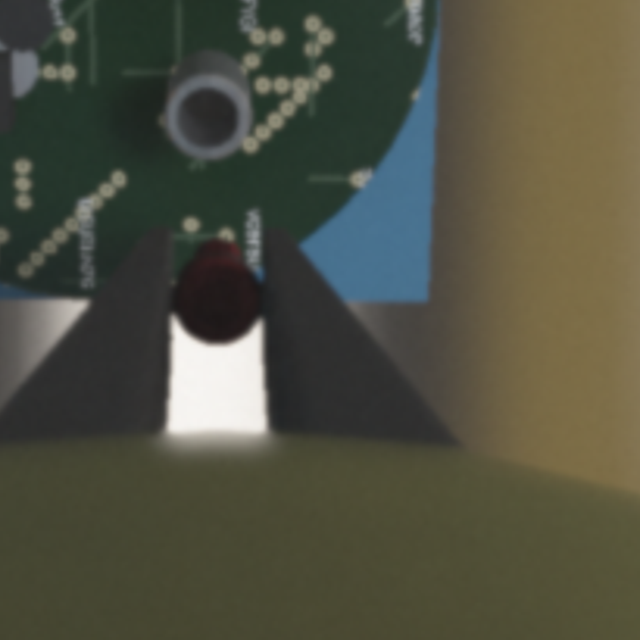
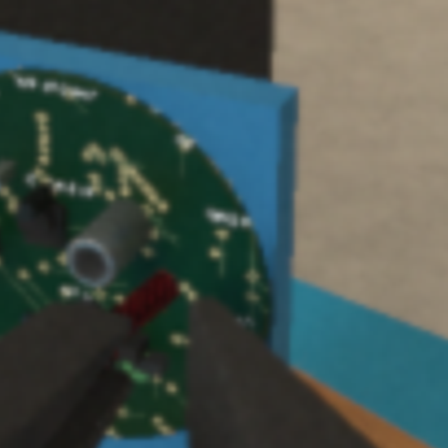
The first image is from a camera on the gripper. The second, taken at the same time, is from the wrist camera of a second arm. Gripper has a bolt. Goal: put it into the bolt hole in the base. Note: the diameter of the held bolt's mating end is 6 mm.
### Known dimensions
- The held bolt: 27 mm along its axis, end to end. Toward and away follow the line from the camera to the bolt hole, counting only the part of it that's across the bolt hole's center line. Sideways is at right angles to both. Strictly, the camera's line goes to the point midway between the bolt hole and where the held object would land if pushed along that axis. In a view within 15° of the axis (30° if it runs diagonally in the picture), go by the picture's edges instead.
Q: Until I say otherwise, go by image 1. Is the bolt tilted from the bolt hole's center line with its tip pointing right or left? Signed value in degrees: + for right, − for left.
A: -0.2

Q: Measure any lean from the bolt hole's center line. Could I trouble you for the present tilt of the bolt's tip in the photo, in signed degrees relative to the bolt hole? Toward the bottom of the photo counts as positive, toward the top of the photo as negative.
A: +8.3°

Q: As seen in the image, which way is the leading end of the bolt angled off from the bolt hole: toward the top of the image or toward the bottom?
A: bottom

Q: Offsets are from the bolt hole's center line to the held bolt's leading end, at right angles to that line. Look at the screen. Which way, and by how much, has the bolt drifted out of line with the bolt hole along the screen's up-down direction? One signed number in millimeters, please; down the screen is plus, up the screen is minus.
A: +16.5 mm
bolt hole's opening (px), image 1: (207, 118)
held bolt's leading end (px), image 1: (217, 261)
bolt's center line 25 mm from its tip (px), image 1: (217, 300)
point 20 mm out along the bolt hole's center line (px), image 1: (206, 159)
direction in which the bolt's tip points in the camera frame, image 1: [-0.01, -0.15, 0.99]
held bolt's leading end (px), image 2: (166, 285)
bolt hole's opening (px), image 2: (89, 264)
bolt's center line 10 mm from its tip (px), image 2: (134, 311)
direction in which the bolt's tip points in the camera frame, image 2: [0.59, -0.46, 0.66]
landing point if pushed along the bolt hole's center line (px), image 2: (172, 278)
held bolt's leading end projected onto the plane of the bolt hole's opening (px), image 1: (217, 255)
